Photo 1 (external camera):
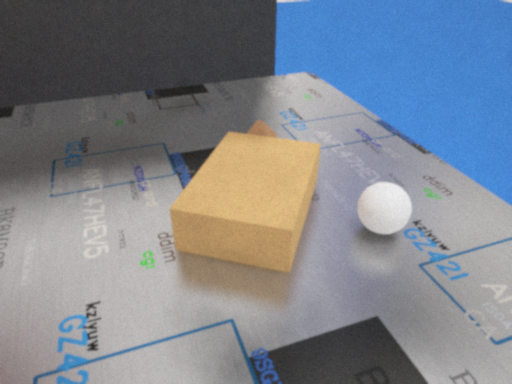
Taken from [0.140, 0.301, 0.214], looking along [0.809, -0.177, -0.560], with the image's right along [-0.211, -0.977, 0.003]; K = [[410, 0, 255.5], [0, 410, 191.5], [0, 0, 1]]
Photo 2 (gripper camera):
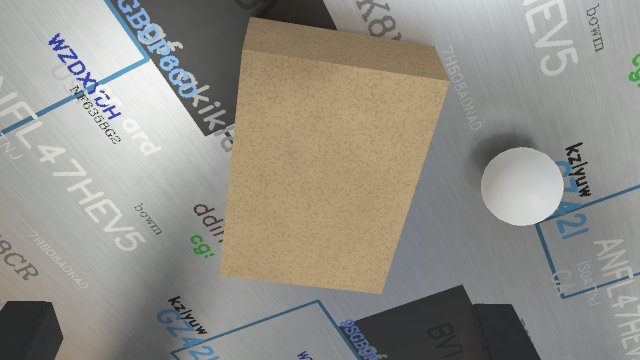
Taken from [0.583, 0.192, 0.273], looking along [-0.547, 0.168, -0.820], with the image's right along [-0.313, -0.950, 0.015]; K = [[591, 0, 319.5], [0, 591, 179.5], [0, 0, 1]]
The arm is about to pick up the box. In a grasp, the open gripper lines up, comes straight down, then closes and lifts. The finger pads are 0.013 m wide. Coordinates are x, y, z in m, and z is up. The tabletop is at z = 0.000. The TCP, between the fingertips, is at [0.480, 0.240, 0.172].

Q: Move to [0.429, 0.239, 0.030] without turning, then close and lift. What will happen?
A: It's held firmly, and lifts cleanly.

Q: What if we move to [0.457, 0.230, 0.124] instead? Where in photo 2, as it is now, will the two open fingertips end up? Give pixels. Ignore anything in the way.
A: [172, 247] and [475, 249]
